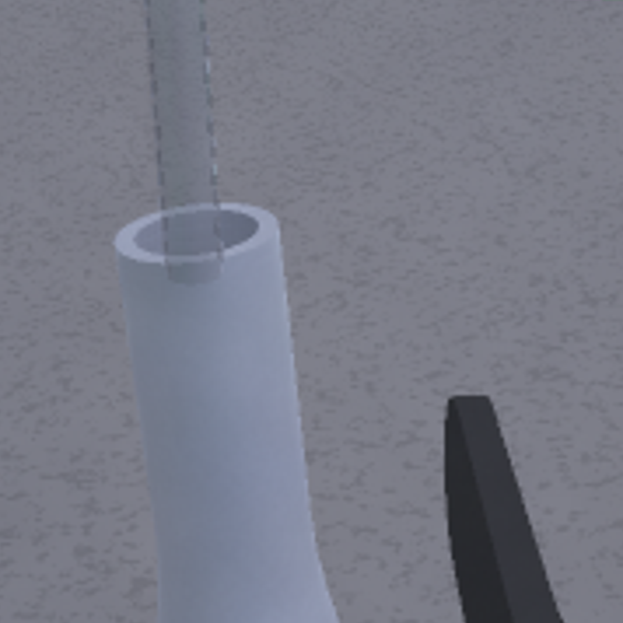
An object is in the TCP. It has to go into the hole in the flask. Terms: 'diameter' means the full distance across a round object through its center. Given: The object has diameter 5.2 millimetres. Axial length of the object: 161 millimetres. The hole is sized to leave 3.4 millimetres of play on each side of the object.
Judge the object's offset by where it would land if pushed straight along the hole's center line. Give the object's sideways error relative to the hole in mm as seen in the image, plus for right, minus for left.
-0.6 mm
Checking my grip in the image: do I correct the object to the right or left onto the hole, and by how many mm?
Right, 0.6 mm
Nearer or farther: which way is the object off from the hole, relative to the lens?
Nearer
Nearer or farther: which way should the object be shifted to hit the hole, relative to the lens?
Farther
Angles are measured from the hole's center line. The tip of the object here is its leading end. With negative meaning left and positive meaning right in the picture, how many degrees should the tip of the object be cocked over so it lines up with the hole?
3°
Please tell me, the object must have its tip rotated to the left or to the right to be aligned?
To the right.
